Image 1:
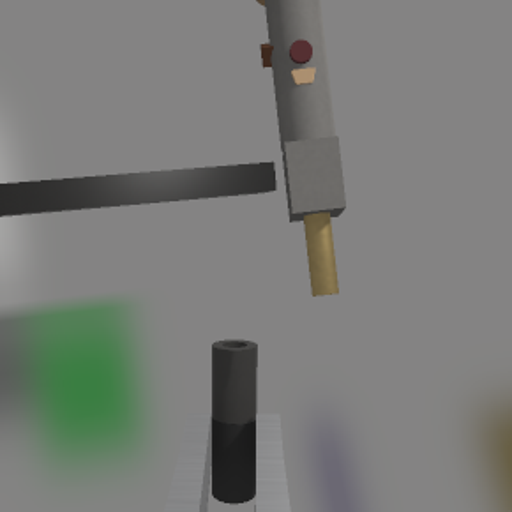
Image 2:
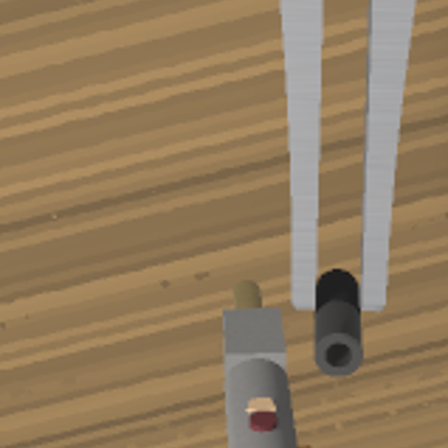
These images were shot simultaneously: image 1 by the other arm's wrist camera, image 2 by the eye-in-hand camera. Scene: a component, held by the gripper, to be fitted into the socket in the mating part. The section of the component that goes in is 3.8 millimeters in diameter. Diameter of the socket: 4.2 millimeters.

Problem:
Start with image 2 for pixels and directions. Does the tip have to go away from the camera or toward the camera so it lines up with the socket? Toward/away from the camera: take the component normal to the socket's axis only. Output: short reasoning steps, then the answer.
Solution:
Image 2: tip at (246, 290), socket at (338, 355)
Image 1: tip at (325, 295), socket at (234, 344)
Let g be the gap along the axis, d the offset away from image 2's camera, and s the offset to the right in image 2
s ≈ -13.8 mm
In image 2 it looks -9.2 mm out along the axis: 0.45 g + 0.89 d + 0.08 s = -9.2
In image 1 it looks 7.0 mm out along the axis: 0.97 g + 0.23 d + 0.02 s = 7.0
Solving: g = 11.0 mm, d = -14.6 mm
So: away
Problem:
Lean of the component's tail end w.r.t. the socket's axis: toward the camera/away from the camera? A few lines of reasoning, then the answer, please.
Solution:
Tip at (246, 290)
30 mm back along its center line: (261, 432)
If it were straight, that would be at (228, 394)
The difference has a component of 39.0 px away from the camera
At about 7.62 px/mm, that's 39.0 / 7.62 = 5.1 mm
Its tail end leans asin(5.1 / 30) = 10° that way, so its tip points toward the camera
So: away
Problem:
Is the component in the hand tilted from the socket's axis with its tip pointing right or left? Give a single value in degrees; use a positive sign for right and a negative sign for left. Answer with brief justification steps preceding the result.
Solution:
Tip at (246, 290)
30 mm back along its center line: (261, 432)
If it were straight, that would be at (228, 394)
The difference has a component of 33.9 px right
At about 8.83 px/mm, that's 33.9 / 8.83 = 3.8 mm
Its tail end leans asin(3.8 / 30) = 7° that way, so its tip points left
So: -7
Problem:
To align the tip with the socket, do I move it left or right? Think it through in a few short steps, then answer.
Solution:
Tip at (246, 290), socket at (338, 355)
Gap along the axis ≈ 10.8 mm
Pushed straight in, it lands at (251, 261)
Its miss has a component of 92.6 px left
Scale that way ≈ 6.72 px/mm
Offset = 92.6 / 6.72 = 13.8 mm
So: right
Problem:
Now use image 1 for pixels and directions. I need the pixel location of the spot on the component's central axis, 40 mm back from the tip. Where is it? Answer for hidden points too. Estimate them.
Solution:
(293, 12)
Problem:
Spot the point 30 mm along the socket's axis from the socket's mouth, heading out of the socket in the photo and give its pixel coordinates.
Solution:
(235, 159)
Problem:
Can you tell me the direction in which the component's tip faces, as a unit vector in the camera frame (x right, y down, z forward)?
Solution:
[0.11, 0.99, -0.01]
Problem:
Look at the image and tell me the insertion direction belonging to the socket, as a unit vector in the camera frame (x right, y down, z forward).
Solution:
[-0.01, 0.99, 0.17]
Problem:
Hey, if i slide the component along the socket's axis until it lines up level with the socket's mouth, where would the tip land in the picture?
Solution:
(323, 370)
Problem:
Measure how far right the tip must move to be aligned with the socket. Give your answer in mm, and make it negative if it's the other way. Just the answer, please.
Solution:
-13.6
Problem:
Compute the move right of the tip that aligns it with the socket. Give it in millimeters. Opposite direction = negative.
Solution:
-13.6
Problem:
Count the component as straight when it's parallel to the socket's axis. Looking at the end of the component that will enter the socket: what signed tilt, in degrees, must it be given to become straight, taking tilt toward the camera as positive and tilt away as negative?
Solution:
-10°
